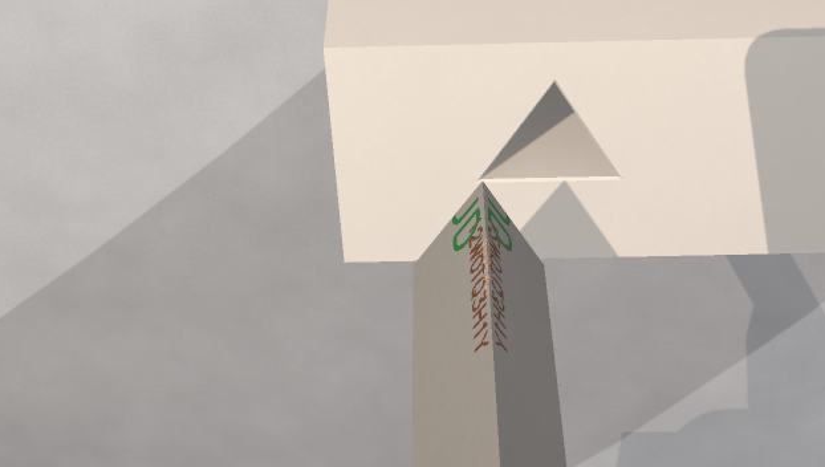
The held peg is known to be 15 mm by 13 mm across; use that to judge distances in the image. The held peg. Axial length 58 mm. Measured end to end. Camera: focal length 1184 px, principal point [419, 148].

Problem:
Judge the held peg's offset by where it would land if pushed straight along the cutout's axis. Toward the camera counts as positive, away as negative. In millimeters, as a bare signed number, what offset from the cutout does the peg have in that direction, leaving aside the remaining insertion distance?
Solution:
8.2
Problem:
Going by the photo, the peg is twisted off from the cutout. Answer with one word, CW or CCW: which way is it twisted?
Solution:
CW
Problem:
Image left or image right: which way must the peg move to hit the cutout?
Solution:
Image right
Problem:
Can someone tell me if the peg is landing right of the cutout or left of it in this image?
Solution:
It's landing left of it.
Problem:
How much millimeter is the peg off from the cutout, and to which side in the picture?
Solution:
9.6 mm to the left
